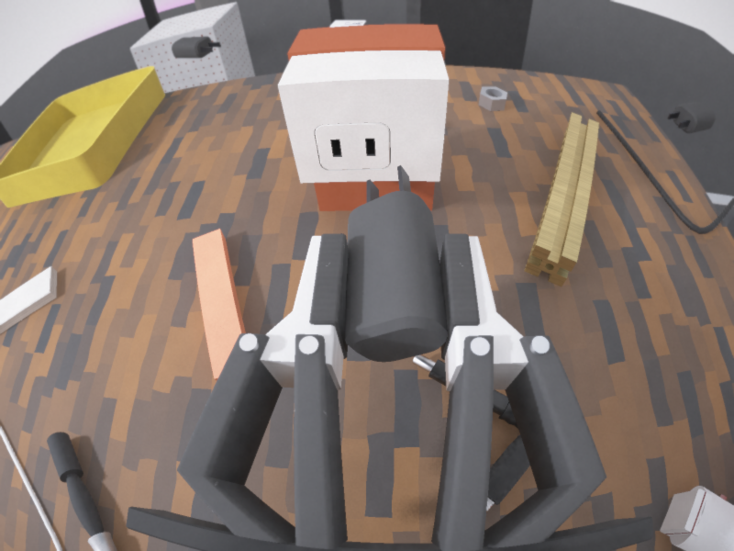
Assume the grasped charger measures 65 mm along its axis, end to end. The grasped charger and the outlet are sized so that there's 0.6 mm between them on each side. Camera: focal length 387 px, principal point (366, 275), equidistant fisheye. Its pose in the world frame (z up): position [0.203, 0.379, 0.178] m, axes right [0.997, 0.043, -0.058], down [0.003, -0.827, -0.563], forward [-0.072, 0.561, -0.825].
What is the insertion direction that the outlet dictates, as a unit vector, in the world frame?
[0.00, 1.00, 0.00]
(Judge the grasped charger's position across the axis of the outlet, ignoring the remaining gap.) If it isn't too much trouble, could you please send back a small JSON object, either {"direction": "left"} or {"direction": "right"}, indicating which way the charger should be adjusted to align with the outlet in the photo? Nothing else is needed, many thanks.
{"direction": "left"}
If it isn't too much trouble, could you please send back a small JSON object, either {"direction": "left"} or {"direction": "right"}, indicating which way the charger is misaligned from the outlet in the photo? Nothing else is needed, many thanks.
{"direction": "right"}
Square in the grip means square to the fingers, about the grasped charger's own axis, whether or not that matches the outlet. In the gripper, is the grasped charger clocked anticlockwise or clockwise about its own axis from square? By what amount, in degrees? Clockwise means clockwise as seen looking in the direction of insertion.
Anticlockwise, 29 degrees
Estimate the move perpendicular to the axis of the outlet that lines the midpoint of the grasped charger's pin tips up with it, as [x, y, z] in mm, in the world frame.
[-12.5, 0.0, 7.0]
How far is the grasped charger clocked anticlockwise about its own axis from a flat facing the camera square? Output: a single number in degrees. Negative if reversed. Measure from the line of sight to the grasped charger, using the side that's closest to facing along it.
27
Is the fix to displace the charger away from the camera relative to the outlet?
No
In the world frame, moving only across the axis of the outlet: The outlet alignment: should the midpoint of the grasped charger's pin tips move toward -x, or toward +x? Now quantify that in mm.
-x, 12.5 mm
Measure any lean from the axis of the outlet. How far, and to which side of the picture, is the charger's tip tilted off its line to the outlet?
3° to the left
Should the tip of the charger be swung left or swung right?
It should be swung right.
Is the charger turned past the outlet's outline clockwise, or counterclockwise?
counterclockwise
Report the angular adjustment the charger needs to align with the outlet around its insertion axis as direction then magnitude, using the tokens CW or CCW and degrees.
CW 29
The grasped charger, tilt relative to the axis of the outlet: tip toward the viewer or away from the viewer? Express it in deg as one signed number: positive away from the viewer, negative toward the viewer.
0
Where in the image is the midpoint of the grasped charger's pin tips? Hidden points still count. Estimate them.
(387, 177)
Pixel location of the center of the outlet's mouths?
(353, 147)
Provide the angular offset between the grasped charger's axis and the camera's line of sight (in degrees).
41 degrees
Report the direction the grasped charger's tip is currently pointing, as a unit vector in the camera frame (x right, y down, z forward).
[-0.01, -0.83, 0.56]
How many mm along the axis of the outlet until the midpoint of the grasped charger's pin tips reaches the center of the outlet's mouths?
9.3 mm
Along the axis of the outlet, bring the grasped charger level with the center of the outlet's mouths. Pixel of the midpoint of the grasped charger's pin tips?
(387, 161)
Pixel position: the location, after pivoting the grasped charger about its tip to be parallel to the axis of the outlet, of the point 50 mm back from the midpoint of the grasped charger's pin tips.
(385, 296)
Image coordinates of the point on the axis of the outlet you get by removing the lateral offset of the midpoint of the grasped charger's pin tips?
(351, 163)
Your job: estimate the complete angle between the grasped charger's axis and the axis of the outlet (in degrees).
3 degrees
